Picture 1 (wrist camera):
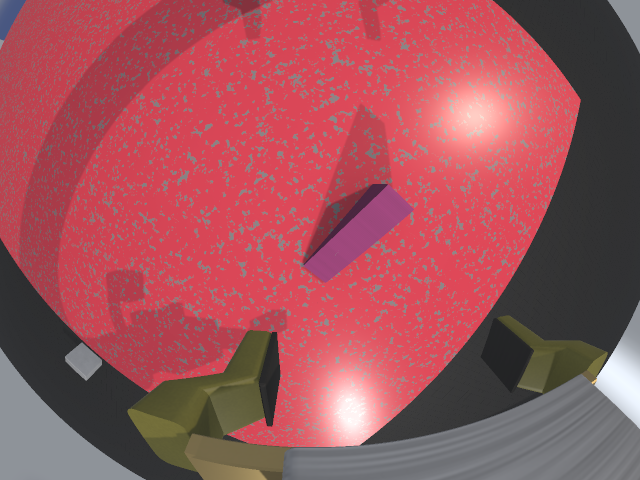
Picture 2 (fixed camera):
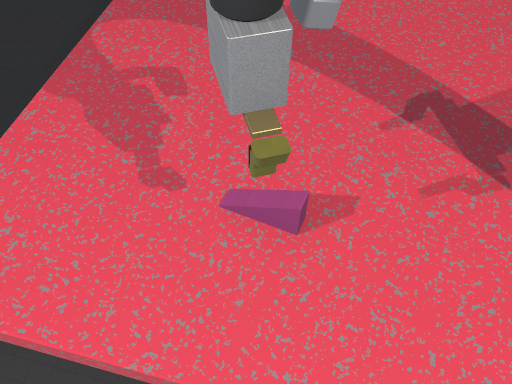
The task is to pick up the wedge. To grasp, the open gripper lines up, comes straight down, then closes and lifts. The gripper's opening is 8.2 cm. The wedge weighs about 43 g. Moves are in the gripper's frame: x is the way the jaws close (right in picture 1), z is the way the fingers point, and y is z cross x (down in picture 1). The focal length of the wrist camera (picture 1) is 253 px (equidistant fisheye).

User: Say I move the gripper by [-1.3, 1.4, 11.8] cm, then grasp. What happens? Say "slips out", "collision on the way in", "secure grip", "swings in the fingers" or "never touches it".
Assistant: slips out

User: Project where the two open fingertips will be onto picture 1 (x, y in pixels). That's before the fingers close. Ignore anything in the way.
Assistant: [281, 274] and [383, 274]

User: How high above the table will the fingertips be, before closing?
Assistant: 0.9 cm

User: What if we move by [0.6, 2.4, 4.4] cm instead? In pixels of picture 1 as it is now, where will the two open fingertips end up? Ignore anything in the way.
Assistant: [301, 339] and [442, 332]

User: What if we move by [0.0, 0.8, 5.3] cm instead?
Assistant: [291, 305] and [433, 301]

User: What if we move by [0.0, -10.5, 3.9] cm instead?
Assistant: [289, 76] and [459, 95]

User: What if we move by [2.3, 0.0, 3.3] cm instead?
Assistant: [336, 310] and [484, 300]

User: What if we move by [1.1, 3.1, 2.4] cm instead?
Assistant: [310, 373] and [461, 359]

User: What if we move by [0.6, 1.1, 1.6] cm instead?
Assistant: [299, 351] and [472, 338]

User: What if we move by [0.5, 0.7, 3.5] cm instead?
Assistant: [298, 320] and [454, 313]

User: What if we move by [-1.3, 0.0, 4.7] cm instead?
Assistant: [265, 296] and [419, 294]
